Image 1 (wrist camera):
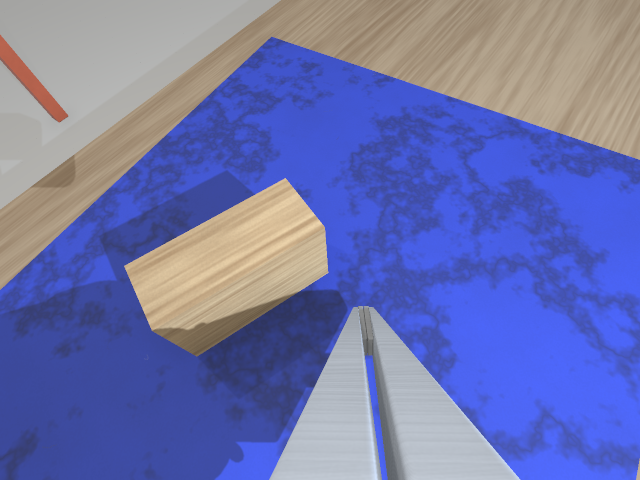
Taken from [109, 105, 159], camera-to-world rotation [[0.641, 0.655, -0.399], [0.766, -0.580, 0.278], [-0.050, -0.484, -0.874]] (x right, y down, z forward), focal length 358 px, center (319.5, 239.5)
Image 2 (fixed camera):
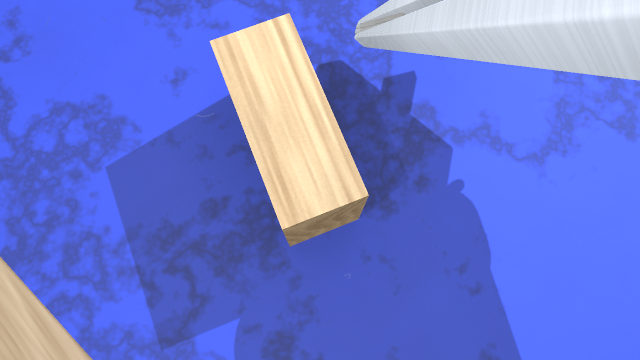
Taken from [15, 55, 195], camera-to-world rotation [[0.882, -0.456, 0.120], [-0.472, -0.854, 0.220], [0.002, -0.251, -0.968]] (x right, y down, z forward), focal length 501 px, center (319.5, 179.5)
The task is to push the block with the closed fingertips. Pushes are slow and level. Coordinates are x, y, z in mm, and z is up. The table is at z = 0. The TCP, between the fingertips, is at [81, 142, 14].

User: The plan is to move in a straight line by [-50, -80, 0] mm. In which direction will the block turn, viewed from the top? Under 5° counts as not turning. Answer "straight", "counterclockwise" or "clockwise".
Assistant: clockwise

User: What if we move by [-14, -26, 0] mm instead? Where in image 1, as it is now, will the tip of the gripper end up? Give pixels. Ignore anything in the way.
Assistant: [291, 328]
